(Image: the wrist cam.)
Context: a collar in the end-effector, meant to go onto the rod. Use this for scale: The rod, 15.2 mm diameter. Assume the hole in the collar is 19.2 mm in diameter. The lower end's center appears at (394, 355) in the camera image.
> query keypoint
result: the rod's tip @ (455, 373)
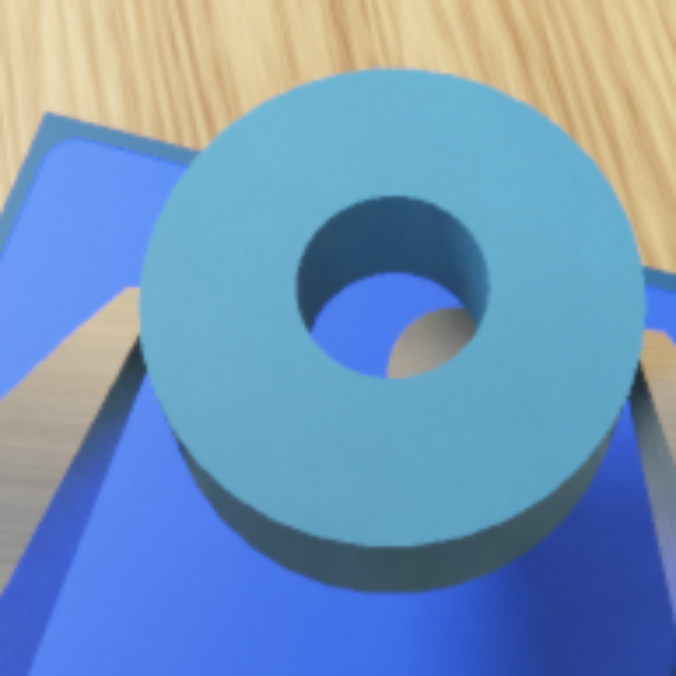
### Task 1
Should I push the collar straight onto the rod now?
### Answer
No. Tilt the collar's rear end 5 deg toward the bottom of the picture, pivoting on its lower end. Move the collar 6.8 mm to the right. Then push it straight on.
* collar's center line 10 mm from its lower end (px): (393, 320)
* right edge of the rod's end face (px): (523, 373)
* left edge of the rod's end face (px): (387, 373)
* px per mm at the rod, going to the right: 9.0
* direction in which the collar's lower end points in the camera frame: [-0.01, 0.57, 0.82]
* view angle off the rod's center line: 15 deg

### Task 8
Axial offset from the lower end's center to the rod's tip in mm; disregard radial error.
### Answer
Can't tell exactly from nearly end-on: probably 0 to 10 mm. A look from the side would help.
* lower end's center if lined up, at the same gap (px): (456, 365)
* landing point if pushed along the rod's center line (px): (394, 363)
